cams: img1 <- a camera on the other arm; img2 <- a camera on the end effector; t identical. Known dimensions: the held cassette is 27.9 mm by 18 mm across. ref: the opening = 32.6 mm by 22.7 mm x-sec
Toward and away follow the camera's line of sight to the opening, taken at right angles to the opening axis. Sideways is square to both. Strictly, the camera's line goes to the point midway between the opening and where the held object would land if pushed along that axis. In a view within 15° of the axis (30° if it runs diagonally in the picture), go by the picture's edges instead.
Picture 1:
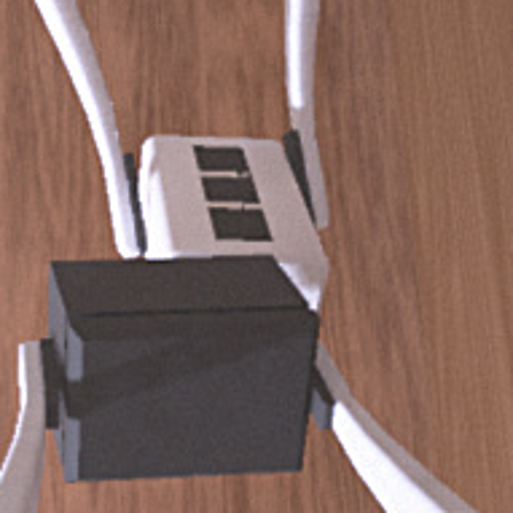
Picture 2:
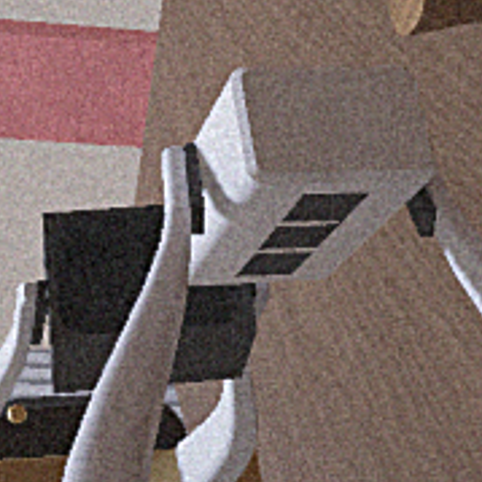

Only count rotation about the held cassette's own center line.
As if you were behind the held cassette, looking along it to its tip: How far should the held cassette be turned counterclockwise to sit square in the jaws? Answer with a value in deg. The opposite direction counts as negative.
-6
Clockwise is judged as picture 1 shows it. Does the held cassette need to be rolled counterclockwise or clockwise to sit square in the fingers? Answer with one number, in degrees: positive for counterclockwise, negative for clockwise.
6
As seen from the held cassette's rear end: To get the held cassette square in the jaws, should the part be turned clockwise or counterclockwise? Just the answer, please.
Clockwise
